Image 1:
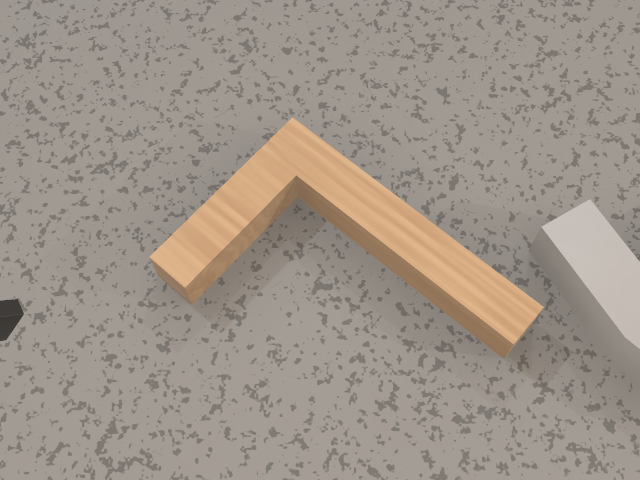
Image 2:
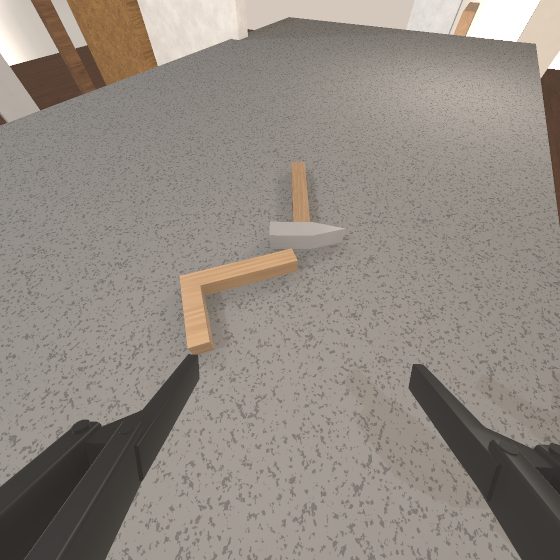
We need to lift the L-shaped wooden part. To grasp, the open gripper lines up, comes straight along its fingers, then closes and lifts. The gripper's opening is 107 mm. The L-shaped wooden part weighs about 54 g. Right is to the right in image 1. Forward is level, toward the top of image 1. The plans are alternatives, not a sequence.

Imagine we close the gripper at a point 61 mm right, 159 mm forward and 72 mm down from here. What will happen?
The fingers miss it, and close on air.

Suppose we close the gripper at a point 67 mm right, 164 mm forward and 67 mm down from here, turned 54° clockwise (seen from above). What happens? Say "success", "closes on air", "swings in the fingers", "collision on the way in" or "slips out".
closes on air

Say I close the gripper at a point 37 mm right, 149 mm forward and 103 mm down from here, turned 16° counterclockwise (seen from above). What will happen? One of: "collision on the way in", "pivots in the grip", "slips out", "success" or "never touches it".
success

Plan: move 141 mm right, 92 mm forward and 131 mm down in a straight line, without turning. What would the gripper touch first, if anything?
The L-shaped wooden part

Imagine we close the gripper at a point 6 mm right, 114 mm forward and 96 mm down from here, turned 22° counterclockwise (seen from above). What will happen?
It's held firmly, and lifts cleanly.

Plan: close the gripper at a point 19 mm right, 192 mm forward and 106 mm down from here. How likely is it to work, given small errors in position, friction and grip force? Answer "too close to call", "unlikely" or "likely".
unlikely

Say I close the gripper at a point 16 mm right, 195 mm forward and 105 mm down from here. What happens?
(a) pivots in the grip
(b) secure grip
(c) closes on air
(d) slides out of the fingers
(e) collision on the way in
e

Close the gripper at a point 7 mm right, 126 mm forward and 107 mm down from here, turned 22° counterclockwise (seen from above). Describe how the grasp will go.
It's held firmly, and lifts cleanly.

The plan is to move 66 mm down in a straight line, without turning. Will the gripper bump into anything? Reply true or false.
false

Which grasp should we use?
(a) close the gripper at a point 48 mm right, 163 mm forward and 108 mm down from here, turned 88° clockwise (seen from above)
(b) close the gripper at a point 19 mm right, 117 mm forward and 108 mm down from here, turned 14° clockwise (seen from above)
(b)
